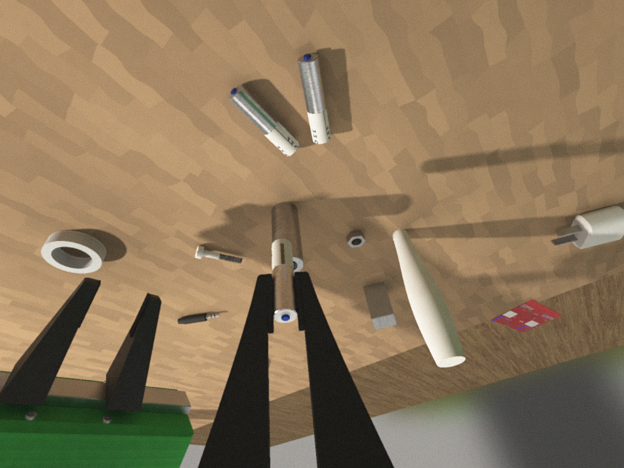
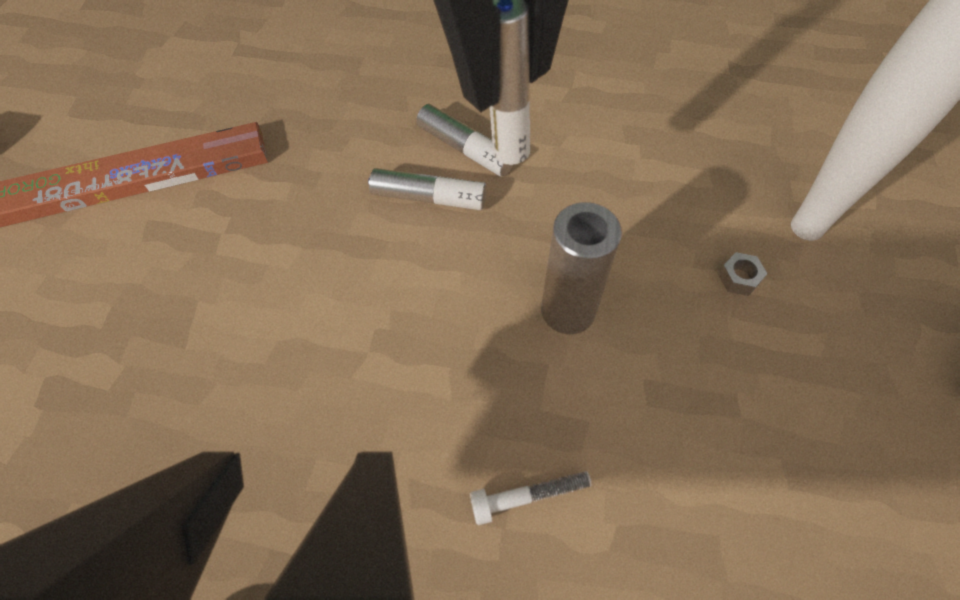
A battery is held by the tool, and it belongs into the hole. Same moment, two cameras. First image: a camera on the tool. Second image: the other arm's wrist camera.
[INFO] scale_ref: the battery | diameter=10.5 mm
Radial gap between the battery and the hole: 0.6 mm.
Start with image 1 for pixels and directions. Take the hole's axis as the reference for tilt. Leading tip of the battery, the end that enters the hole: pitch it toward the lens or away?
Toward the lens
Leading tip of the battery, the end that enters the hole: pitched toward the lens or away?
Away
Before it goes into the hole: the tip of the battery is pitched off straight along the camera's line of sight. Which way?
Away from the lens
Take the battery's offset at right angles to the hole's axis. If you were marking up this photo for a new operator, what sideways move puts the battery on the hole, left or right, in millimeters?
Right, 3.0 mm
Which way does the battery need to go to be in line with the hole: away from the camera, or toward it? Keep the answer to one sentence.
It needs to go away from the camera.
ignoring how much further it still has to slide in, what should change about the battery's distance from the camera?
make it farther
